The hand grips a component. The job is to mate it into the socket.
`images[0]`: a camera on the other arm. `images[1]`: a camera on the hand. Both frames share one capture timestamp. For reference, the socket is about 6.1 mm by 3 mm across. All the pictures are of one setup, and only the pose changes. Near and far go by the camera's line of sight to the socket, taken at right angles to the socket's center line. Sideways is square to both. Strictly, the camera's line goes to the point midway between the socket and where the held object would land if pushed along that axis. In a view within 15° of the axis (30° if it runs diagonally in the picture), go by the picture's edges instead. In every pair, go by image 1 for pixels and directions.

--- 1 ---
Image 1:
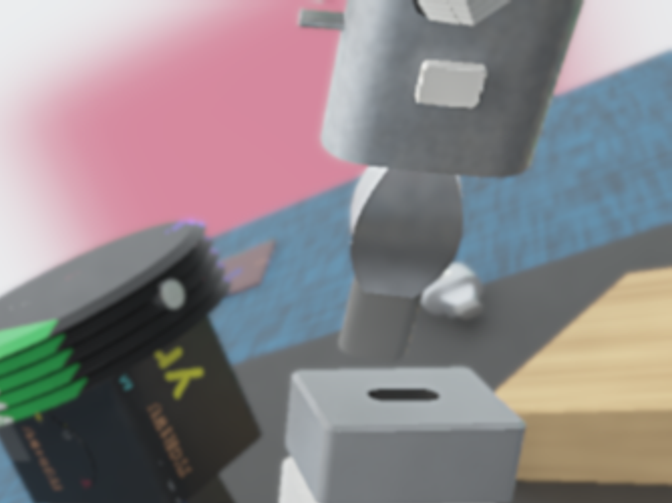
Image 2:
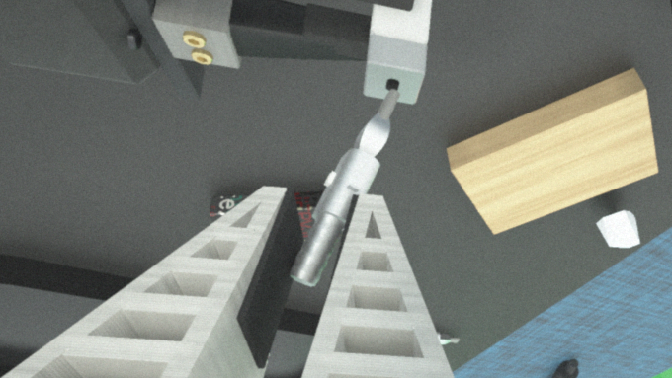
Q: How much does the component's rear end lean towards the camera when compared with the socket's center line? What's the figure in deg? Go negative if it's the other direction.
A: 17

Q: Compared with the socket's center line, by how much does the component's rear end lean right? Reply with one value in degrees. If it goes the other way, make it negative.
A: 6

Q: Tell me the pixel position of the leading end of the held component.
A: (371, 349)

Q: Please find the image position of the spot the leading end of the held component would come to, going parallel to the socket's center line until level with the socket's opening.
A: (366, 394)

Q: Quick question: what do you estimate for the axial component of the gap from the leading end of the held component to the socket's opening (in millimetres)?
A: 4

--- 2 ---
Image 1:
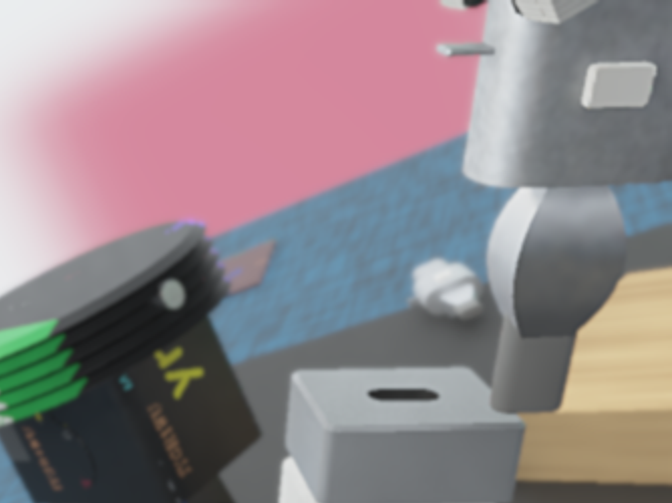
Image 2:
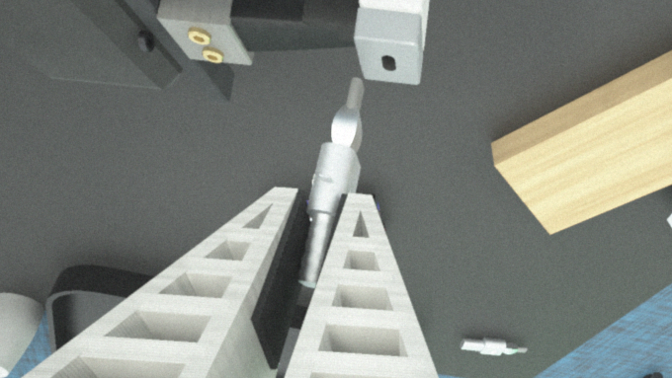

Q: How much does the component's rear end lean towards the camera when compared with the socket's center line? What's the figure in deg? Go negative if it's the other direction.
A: 4

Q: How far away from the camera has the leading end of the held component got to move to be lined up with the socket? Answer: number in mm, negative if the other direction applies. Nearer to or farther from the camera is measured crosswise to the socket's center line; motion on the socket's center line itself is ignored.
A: 4

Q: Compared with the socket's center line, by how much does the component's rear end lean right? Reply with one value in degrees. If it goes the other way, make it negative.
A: 0

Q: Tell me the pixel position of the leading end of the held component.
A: (524, 406)

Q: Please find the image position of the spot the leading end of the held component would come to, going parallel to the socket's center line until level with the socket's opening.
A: (520, 428)

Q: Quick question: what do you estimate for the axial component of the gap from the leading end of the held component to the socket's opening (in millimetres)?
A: 2

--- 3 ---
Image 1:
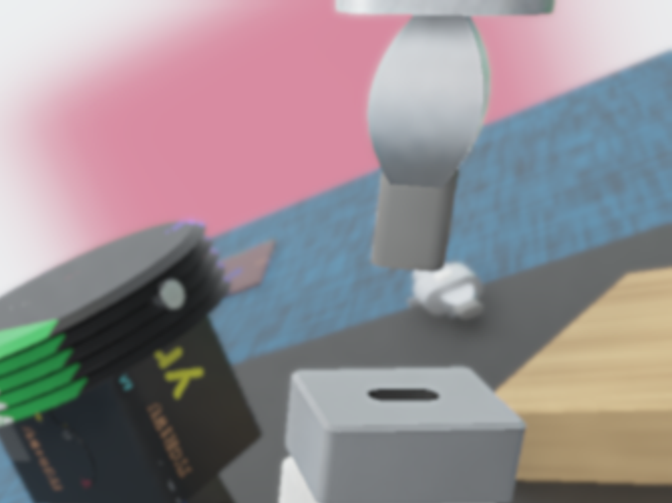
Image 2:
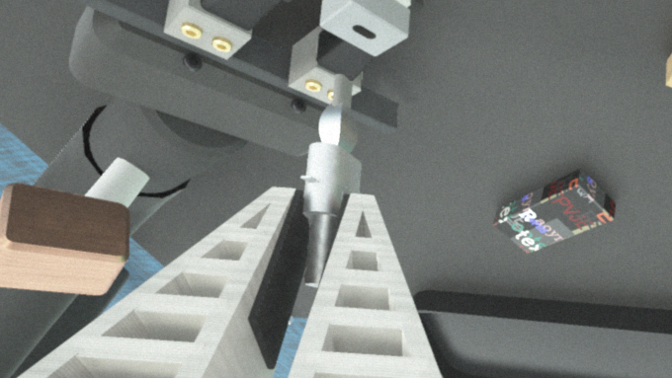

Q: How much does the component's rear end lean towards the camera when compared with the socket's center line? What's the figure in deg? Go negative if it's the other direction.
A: 0

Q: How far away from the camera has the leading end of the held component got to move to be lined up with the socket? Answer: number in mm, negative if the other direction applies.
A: 4

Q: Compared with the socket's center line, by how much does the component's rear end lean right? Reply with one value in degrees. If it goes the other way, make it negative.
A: 0

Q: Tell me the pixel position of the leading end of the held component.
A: (407, 265)

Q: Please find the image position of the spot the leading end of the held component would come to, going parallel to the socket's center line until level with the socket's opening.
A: (387, 409)

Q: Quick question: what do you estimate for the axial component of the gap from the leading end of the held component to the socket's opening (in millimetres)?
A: 12

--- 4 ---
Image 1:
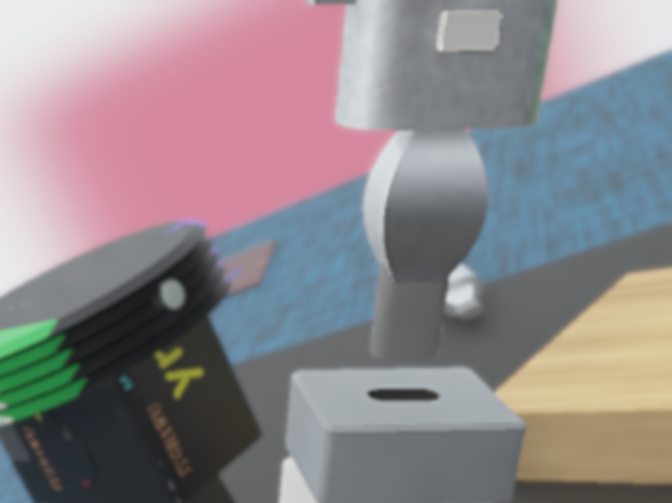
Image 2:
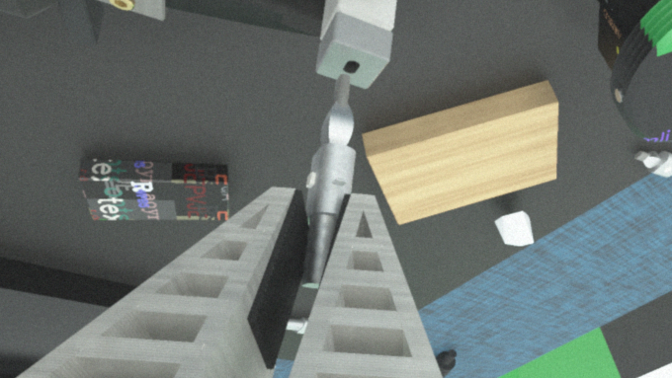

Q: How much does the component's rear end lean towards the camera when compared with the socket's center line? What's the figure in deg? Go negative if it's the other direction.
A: 0

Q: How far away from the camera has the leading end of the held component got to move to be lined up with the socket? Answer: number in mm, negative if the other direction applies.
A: 2

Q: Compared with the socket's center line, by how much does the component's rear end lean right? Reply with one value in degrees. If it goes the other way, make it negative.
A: 0

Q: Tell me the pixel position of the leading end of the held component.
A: (403, 354)

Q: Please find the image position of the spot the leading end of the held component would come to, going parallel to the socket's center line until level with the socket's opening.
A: (397, 402)

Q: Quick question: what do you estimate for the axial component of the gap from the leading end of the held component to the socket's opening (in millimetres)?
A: 4

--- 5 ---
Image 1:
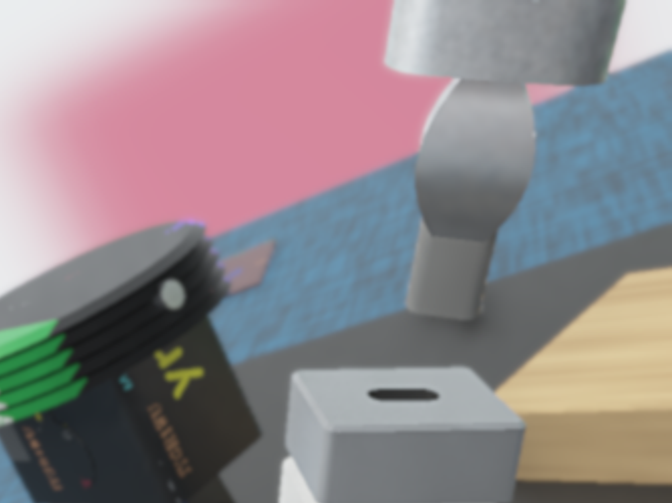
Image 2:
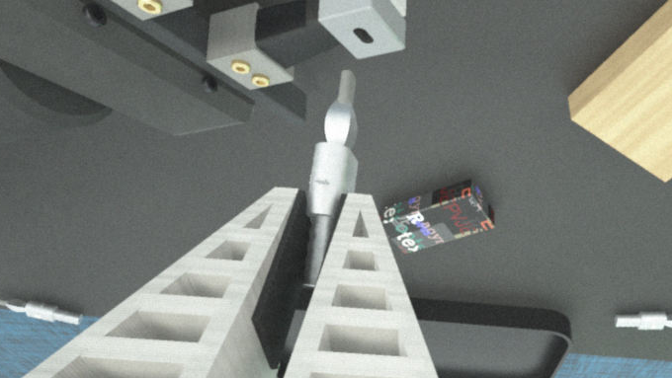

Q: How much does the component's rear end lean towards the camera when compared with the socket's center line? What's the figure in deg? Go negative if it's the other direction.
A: 6

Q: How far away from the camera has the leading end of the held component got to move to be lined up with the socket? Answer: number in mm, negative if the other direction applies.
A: 3

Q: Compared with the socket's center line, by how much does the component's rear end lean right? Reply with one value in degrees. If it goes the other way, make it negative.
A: 3

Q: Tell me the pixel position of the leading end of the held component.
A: (441, 311)

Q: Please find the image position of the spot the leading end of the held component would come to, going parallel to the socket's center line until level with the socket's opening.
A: (426, 411)

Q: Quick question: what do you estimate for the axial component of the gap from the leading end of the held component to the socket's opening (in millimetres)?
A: 9
